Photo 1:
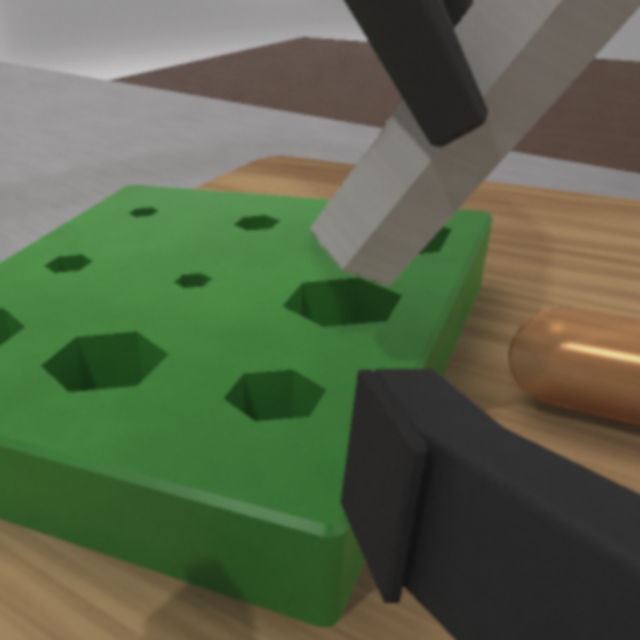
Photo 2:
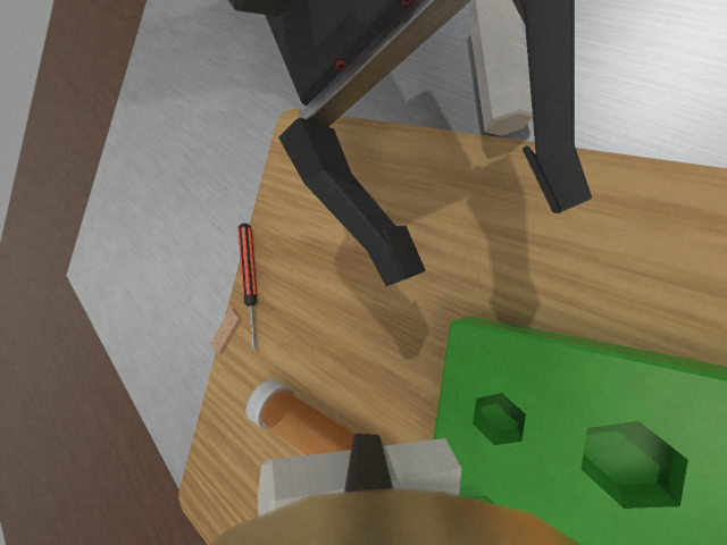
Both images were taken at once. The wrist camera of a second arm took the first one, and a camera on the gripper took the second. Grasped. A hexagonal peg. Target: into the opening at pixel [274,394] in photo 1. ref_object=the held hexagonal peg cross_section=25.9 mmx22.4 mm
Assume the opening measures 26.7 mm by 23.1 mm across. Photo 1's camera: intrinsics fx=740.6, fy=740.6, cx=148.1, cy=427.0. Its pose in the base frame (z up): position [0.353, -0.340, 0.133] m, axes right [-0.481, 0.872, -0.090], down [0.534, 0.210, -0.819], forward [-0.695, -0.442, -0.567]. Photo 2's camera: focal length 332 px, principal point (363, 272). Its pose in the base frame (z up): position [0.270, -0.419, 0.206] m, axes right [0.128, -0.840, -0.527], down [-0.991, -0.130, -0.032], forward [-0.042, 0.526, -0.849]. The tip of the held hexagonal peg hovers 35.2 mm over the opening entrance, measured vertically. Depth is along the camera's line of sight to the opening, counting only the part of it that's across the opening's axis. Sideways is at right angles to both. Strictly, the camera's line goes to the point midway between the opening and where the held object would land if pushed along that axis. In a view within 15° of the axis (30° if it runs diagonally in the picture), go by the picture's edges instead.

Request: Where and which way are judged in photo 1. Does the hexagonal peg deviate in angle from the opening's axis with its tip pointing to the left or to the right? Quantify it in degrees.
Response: Left, 31 degrees
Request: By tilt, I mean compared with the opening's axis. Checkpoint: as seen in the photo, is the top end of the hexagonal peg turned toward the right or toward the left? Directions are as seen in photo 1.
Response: right
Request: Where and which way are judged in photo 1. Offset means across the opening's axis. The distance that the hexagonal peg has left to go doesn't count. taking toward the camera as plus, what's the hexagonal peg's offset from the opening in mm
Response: -10 mm
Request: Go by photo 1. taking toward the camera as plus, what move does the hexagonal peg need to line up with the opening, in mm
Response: +10 mm
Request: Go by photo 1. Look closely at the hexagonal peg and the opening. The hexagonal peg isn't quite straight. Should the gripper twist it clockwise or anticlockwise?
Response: clockwise
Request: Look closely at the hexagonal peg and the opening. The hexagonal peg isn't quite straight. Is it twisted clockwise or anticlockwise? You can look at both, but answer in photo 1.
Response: anticlockwise
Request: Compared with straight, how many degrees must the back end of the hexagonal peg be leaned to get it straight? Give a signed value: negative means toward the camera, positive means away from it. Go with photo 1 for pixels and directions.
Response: +12°
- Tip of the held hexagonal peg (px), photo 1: (353, 248)
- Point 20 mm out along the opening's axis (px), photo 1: (275, 324)
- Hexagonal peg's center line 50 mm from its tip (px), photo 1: (512, 51)
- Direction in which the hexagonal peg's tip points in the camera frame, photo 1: [-0.39, 0.56, 0.73]
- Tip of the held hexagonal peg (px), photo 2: (443, 468)
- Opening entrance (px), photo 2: (498, 419)
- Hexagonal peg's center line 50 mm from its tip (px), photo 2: (334, 487)
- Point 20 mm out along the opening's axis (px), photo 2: (490, 434)
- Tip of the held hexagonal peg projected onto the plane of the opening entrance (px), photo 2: (465, 436)
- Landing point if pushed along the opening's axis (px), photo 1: (344, 376)
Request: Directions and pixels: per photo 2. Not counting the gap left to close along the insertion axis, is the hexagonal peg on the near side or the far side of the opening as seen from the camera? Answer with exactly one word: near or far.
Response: far
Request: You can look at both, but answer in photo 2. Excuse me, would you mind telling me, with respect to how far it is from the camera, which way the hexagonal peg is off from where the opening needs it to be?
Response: Too far from the camera
